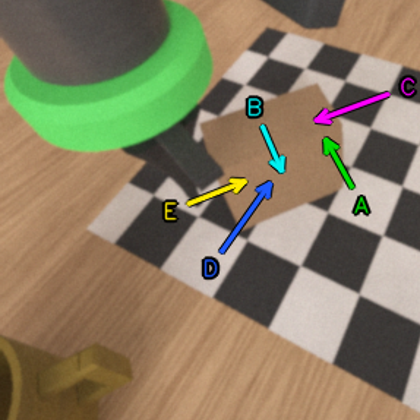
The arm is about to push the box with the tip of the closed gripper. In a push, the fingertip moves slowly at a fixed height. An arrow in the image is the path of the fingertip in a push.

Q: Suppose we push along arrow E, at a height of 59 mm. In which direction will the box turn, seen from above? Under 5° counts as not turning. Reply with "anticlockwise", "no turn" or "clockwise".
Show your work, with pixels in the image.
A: The push goes from (188, 203) to (244, 181).
In the image, it goes mostly right.
The center of mass is at (278, 158). Projected to the push's height, it's at (275, 145).
The push's line passes below the center of mass.
Pushing right, below the center of mass, turns it counterclockwise.
Answer: anticlockwise
